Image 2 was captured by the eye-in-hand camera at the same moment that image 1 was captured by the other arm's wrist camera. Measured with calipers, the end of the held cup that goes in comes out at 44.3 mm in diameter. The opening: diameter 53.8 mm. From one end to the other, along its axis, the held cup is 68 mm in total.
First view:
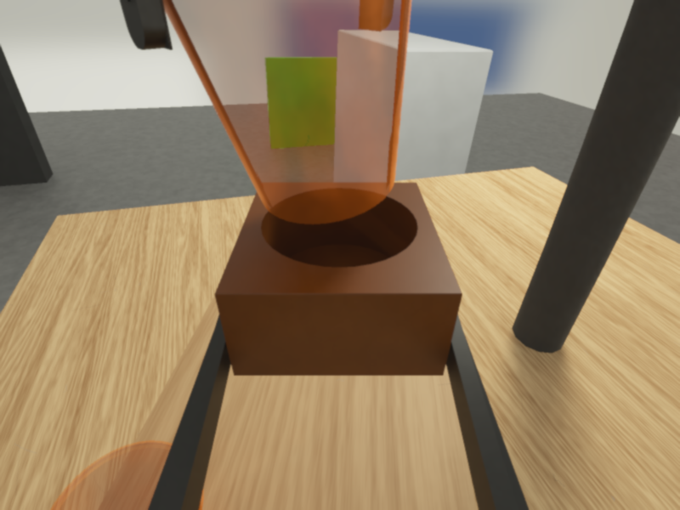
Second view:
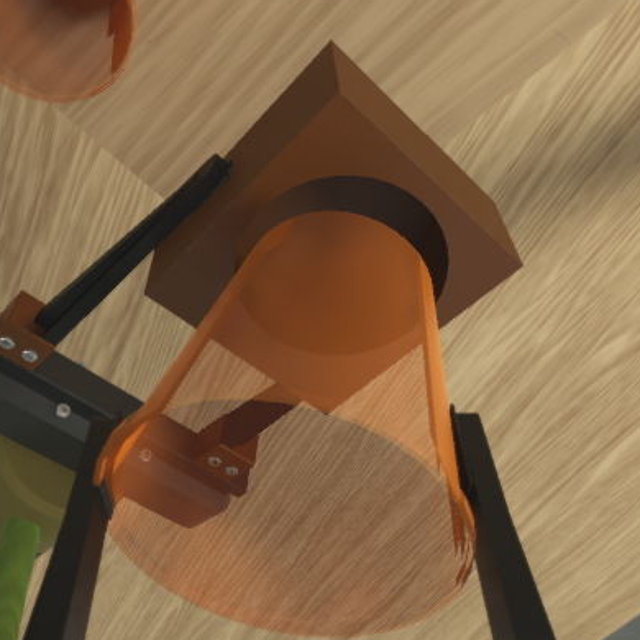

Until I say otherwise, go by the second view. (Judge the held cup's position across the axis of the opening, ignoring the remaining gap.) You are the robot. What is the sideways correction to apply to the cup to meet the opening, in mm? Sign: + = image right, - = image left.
+2 mm

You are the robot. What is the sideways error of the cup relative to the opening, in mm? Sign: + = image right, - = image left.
-2 mm

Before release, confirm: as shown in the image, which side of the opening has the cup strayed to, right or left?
Left

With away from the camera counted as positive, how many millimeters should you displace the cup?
4 mm

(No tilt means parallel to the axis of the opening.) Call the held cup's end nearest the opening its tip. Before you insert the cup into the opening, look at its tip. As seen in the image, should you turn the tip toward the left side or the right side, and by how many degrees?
The left side, 12 degrees

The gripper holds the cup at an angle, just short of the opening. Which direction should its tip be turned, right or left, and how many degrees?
Left, 12 degrees
